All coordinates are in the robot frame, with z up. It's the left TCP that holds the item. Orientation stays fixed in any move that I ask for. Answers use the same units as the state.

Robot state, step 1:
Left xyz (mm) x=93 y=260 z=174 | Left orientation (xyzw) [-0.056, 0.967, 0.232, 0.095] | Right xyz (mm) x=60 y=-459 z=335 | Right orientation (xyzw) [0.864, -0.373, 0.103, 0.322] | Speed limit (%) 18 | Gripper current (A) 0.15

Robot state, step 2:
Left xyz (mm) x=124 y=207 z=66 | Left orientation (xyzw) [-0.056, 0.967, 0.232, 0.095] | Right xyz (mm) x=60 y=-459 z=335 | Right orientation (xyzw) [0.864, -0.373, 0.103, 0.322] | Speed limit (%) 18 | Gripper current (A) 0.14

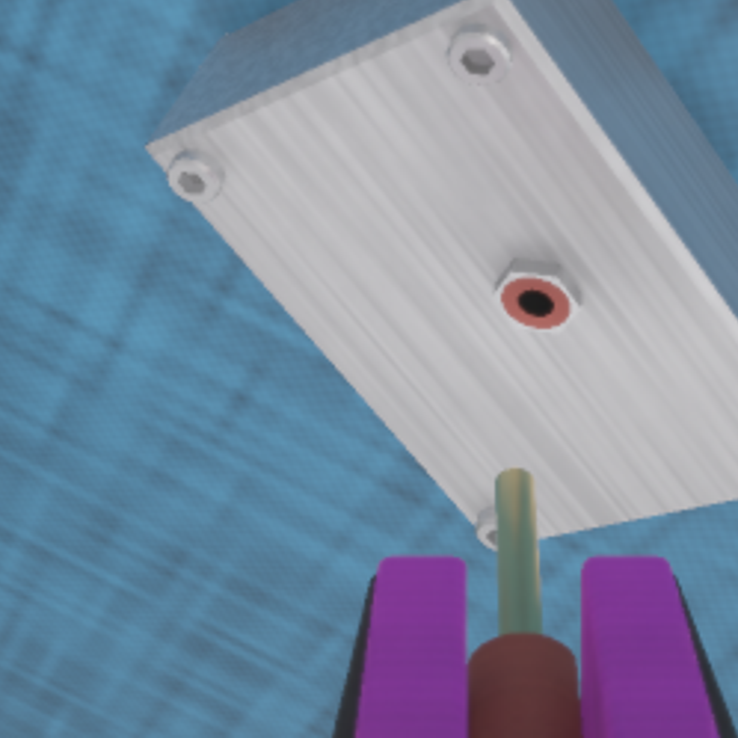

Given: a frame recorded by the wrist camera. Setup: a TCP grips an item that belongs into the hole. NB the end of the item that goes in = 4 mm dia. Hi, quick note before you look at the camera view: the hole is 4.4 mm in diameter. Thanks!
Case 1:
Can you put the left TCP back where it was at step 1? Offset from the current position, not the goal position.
x=-31 y=53 z=108
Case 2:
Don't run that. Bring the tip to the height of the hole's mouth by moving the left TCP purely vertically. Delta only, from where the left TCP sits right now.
x=0 y=0 z=-20
